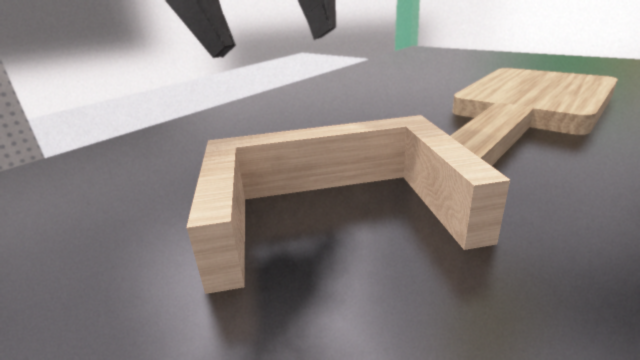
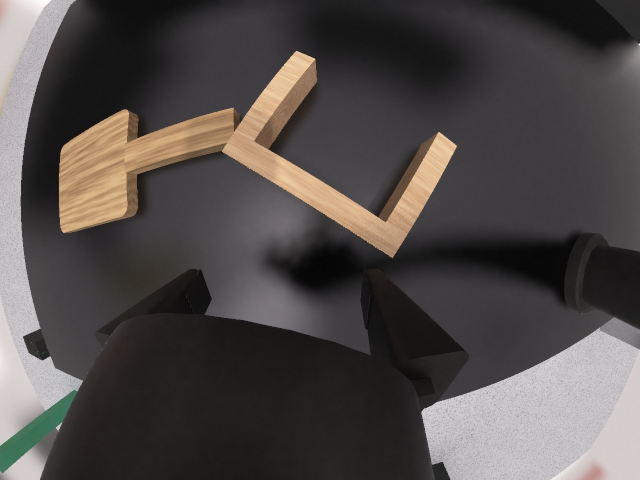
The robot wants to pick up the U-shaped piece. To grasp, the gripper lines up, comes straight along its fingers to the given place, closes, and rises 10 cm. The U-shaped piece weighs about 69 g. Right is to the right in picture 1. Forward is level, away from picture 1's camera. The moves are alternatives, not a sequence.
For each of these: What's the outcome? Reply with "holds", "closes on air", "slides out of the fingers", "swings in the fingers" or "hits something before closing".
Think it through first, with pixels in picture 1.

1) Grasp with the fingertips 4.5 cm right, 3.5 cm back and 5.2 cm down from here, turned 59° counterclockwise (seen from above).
Open fingertips: [347, 124] and [387, 169]
Their height above the table: 2.0 cm
Way in: clear.
The fingers overlap it by 1.5 cm from their tips.
Width at the pads: 1.5 cm
Once gripped, the pads press on it head-on.
Weight: about 69 g
Center of mass: [330, 175]
The pads can hold that.
Answer: holds

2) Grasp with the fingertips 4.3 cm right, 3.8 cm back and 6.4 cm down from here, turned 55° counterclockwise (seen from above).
Open fingertips: [348, 143] and [378, 194]
Their height above the table: 0.8 cm
Way in: clear.
The fingers overlap it by 2.8 cm from their tips.
Width at the pads: 1.4 cm
Once gripped, the pads press on it head-on.
Weight: about 69 g
Center of mass: [330, 175]
The pads can hold that.
Answer: holds
